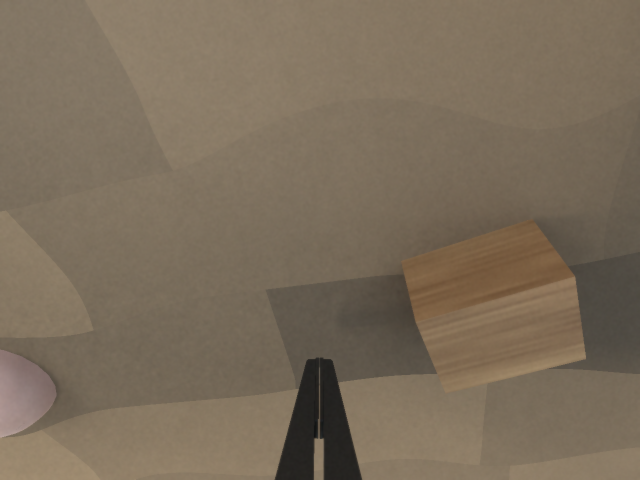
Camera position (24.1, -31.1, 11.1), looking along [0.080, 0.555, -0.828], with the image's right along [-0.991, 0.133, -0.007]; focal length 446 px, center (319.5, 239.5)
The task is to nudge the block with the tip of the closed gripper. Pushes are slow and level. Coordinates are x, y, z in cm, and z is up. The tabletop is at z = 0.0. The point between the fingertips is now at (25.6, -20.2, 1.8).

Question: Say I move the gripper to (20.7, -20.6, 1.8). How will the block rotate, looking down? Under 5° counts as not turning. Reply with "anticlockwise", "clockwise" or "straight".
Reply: anticlockwise

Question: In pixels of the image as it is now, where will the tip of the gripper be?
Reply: (480, 343)

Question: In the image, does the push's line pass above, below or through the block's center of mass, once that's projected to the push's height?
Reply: Below it

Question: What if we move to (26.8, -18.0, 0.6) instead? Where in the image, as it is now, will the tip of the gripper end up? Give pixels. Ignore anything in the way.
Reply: (295, 382)

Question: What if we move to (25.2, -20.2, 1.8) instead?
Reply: (331, 363)

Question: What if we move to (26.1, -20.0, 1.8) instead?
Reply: (305, 372)
